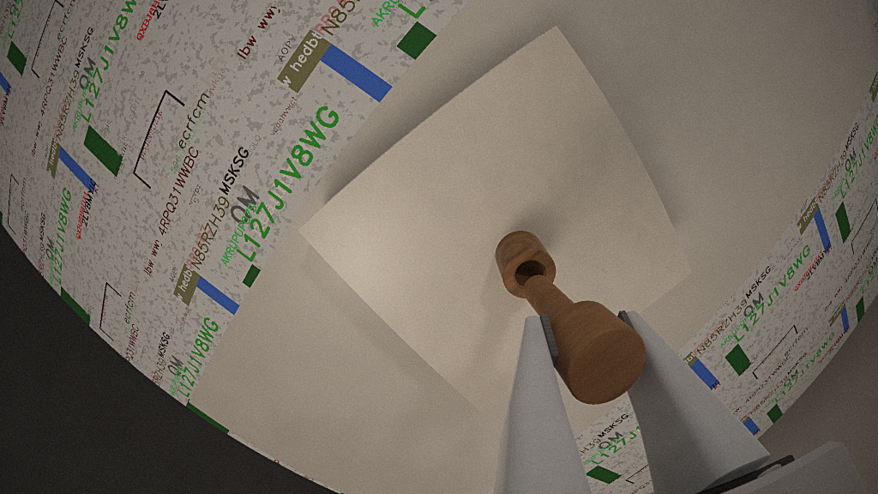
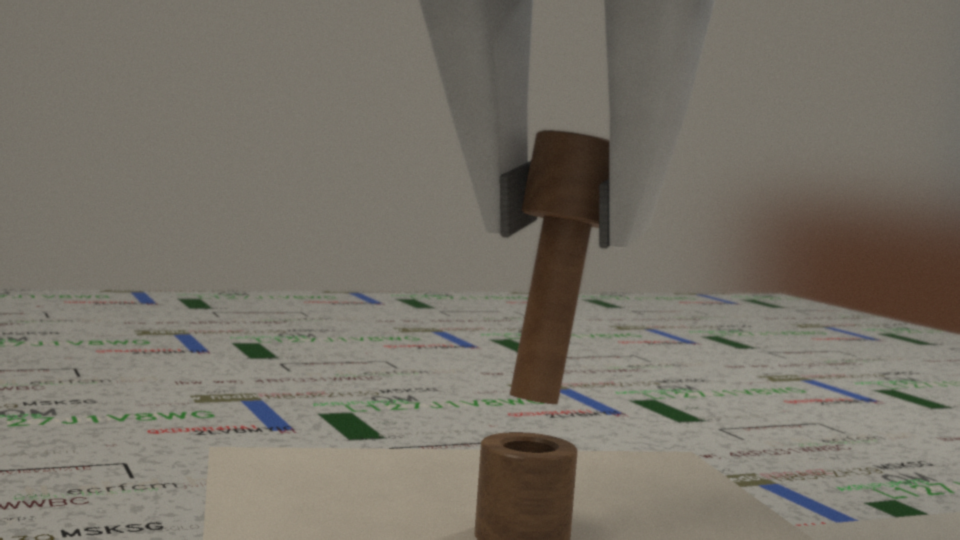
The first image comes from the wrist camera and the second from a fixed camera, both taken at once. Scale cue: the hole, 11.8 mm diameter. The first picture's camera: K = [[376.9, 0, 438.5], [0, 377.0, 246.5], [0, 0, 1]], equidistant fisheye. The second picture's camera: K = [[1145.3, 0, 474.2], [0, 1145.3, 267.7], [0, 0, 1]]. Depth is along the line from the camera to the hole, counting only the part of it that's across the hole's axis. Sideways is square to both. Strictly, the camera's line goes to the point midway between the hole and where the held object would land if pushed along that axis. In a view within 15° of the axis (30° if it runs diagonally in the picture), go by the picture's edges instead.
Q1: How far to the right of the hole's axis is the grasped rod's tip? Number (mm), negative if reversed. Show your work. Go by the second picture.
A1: Tip at (533, 399), hole at (529, 444)
Gap along the axis ≈ 10.6 mm
Pushed straight in, it lands at (530, 445)
Its miss has a component of 0.9 px right
Scale that way ≈ 4.48 px/mm
Offset = 0.9 / 4.48 = 0.2 mm
Final answer: 0.2

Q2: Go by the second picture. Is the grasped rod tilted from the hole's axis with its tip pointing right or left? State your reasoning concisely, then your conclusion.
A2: Tip at (533, 399)
50 mm back along its center line: (575, 178)
If it were straight, that would be at (551, 173)
The difference has a component of 25.3 px right
At about 4.56 px/mm, that's 25.3 / 4.56 = 5.5 mm
Its back end leans asin(5.5 / 50) = 6° that way, so its tip points left
Final answer: left

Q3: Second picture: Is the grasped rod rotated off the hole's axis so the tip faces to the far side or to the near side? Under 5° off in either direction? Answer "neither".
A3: near side
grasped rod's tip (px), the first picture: (537, 289)
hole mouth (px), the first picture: (529, 274)
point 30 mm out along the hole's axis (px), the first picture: (549, 315)
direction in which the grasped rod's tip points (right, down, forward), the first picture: [-0.05, -0.21, 0.98]
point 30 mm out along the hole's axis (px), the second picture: (539, 312)
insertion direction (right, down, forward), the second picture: [-0.07, 0.99, 0.11]
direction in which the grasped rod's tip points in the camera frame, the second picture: [-0.19, 0.98, -0.01]
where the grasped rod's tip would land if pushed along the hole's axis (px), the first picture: (531, 276)

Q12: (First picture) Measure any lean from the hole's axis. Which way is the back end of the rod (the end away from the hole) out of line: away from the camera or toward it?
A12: Toward it
